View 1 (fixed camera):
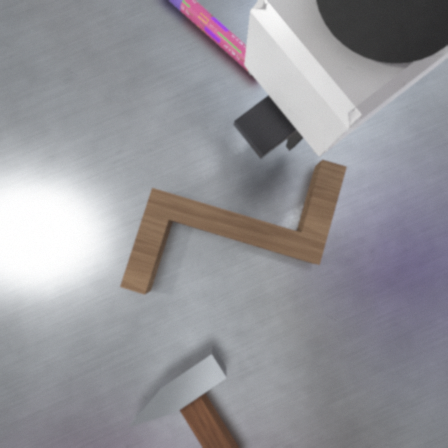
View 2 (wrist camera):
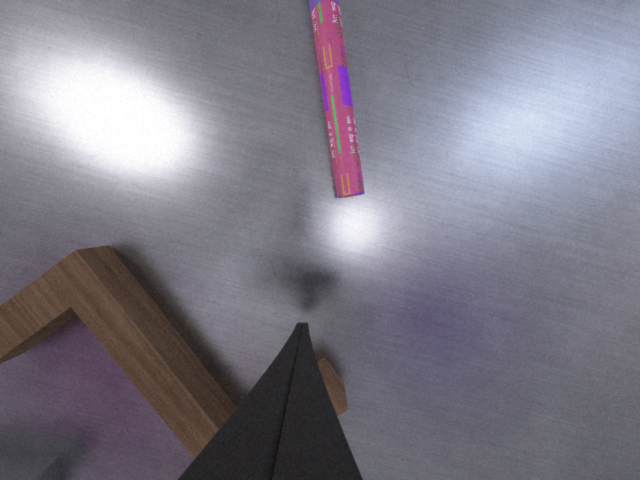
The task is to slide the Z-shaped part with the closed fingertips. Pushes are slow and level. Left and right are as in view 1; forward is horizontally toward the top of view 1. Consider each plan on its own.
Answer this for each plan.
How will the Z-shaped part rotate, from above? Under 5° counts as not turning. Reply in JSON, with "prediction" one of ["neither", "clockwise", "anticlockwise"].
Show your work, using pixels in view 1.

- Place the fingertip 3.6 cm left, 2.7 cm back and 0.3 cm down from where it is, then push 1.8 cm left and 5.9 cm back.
Center of mass: (234, 226)
Path: (250, 177) to (230, 241)
Looking along the push, its line passes 0.1 cm left of the center of mass.
That leaves almost no lever to turn it.
Answer: {"prediction": "neither"}

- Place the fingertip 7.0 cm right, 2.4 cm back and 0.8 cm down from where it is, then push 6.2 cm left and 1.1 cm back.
Center of mass: (234, 226)
Path: (362, 174) to (296, 186)
Looking along the push, its line passes 2.7 cm right of the center of mass.
Pushing on the right turns it counterclockwise.
Answer: {"prediction": "anticlockwise"}

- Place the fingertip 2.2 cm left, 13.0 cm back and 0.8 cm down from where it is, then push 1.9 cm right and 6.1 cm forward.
Center of mass: (234, 226)
Path: (266, 289) to (285, 222)
Looking along the push, its line passes 4.4 cm right of the center of mass.
Pushing on the right turns it counterclockwise.
Answer: {"prediction": "anticlockwise"}

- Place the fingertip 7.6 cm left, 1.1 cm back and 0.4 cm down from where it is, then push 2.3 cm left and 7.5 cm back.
Center of mass: (234, 226)
Path: (207, 159) to (182, 240)
Looking along the push, its line passes 4.2 cm right of the center of mass.
Pushing on the right turns it counterclockwise.
Answer: {"prediction": "anticlockwise"}

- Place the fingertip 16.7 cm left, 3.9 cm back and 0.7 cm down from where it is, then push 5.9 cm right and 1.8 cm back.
Center of mass: (234, 226)
Path: (110, 190) to (173, 209)
Looking along the push, its line passes 0.1 cm right of the center of mass.
That leaves almost no lever to turn it.
Answer: {"prediction": "neither"}

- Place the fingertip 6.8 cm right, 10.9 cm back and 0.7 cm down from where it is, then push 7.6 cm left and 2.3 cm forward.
Center of mass: (234, 226)
Path: (364, 266) to (281, 241)
The line of the push goes through the center of mass.
That leaves almost no lever to turn it.
Answer: {"prediction": "neither"}

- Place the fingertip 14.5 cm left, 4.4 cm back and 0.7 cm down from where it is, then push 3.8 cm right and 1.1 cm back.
Center of mass: (234, 226)
Path: (133, 195) to (174, 207)
Looking along the push, its line passes 0.1 cm left of the center of mass.
That leaves almost no lever to turn it.
Answer: {"prediction": "neither"}

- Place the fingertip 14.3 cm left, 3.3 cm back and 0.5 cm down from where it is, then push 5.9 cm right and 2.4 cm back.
Center of mass: (234, 226)
Path: (134, 183) to (198, 208)
Looking along the push, its line passes 0.3 cm left of the center of mass.
That leaves almost no lever to turn it.
Answer: {"prediction": "neither"}
